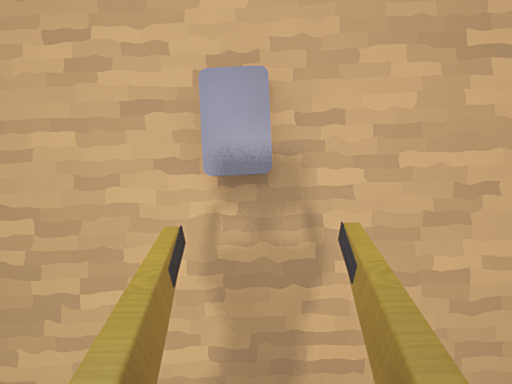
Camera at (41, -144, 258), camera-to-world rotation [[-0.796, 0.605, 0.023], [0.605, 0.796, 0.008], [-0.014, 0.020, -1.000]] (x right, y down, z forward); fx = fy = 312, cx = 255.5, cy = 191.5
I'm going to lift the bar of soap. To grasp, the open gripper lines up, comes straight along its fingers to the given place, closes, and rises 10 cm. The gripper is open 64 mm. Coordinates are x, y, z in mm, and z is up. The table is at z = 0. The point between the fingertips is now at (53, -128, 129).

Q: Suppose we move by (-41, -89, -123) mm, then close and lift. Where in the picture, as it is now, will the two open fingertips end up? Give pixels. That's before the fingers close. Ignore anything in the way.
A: (195, 91) and (274, 89)

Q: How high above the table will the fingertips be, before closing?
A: 6 mm

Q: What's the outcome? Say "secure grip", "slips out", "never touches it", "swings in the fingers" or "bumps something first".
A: secure grip
